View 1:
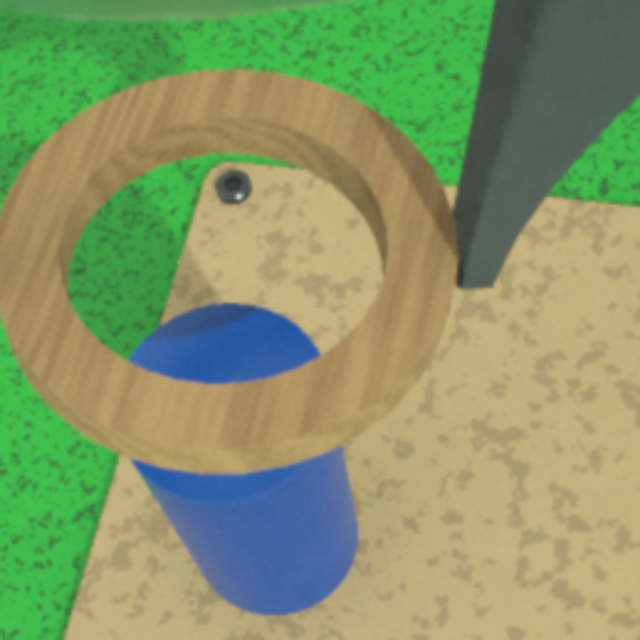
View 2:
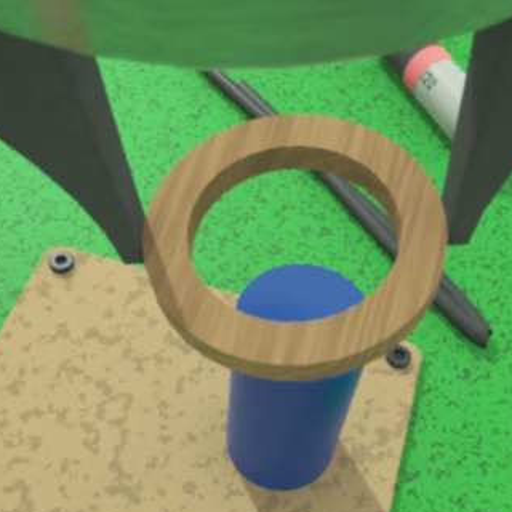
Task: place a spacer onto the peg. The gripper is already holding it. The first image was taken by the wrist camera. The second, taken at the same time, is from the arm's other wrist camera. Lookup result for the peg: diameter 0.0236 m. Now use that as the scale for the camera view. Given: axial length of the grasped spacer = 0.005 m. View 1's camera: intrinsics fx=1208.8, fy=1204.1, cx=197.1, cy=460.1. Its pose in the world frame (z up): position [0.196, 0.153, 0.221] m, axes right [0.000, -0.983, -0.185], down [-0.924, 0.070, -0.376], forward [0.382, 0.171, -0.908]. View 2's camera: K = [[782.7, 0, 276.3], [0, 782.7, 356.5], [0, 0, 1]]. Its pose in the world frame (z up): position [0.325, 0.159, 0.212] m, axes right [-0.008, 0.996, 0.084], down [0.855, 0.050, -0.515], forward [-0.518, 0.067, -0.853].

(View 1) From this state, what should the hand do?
Tilt the spacer's tail end 9° left, pivoting on its lower end. Move the spacer 4 mm left. Then slide it straight on.

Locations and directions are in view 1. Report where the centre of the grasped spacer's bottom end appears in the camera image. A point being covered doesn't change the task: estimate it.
[224, 275]

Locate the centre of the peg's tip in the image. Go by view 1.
[220, 398]

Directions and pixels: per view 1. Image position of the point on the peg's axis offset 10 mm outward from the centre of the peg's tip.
[204, 356]

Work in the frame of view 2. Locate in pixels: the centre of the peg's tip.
[305, 320]

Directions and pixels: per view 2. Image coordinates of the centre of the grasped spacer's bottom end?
[294, 249]

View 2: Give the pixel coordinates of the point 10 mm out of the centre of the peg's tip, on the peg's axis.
[312, 284]

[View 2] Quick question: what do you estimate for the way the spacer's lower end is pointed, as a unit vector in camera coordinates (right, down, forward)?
[0.05, 0.45, 0.89]

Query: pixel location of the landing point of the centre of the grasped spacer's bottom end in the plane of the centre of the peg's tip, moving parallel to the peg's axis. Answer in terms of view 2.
[281, 331]

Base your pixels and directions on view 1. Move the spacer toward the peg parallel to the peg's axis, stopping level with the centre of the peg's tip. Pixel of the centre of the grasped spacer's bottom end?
[256, 375]

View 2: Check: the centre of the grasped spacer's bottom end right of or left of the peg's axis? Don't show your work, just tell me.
Left
